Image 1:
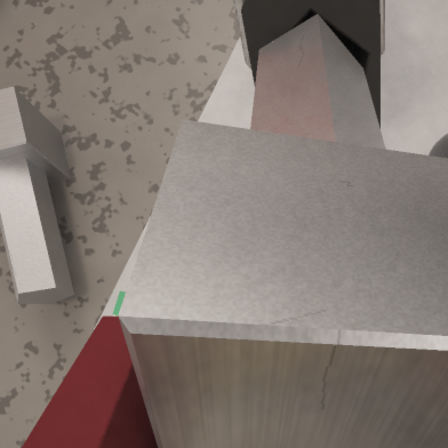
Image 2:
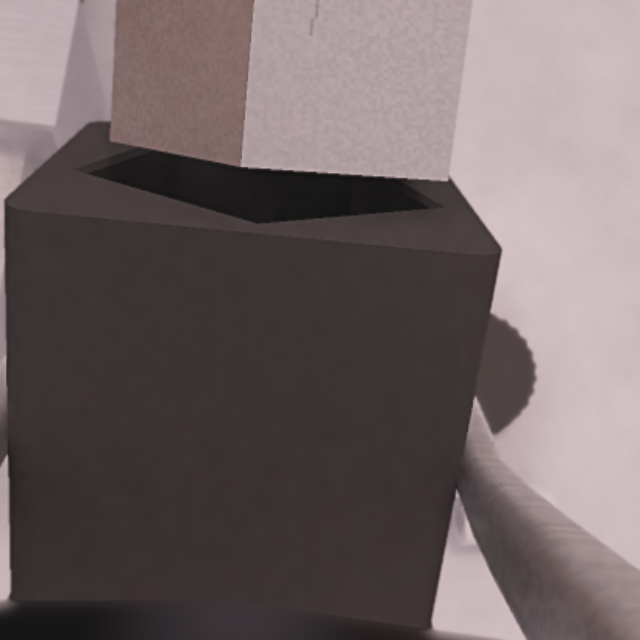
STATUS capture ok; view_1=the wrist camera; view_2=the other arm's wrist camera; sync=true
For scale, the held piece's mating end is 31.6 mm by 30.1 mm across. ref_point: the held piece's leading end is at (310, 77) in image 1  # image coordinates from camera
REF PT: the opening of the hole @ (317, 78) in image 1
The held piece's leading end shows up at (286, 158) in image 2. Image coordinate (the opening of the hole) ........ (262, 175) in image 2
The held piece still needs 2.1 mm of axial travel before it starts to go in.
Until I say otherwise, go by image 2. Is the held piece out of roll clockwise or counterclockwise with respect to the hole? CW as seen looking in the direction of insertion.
clockwise
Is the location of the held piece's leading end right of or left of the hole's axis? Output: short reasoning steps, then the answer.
Tip at (286, 158), hole at (262, 175)
Gap along the axis ≈ 2.1 mm
Pushed straight in, it lands at (284, 180)
Its miss has a component of 22.8 px right
Scale that way ≈ 10.33 px/mm
Offset = 22.8 / 10.33 = 2.2 mm
Final answer: right
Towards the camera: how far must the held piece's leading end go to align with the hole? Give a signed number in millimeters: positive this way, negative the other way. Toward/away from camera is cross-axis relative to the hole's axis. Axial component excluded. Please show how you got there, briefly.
Image 2: tip at (286, 158), hole at (262, 175)
Image 1: tip at (310, 77), hole at (317, 78)
Let g be the gap along the axis, d the offset away from image 2's camera, and s the offset to the right in image 2
s ≈ 2.2 mm
In image 2 it looks 1.9 mm out along the axis: 0.98 g + 0.21 d = 1.9
In image 1 it looks -0.5 mm out along the axis: 0.22 g + 0.97 d - 0.03 s = -0.5
Solving: g = 2.1 mm, d = -0.9 mm
Final answer: -0.9
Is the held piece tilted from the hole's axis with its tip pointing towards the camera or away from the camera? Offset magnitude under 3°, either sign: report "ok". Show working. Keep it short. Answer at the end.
Tip at (286, 158)
10 mm back along its center line: (296, 48)
If it were straight, that would be at (297, 49)
The difference has a component of 1.3 px away from the camera
At about 1.03 px/mm, that's 1.3 / 1.03 = 1.3 mm
Its tail end leans asin(1.3 / 10) = 7° that way, so its tip points towards the camera
Final answer: towards
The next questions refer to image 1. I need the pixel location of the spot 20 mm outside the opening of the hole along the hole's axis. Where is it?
(319, 96)
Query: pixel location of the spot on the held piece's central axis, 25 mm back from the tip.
(313, 113)
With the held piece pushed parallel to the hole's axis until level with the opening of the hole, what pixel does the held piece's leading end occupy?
(310, 75)
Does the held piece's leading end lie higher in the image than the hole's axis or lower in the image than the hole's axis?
higher
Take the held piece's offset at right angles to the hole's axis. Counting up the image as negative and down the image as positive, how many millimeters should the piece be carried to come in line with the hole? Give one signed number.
+0.9 mm
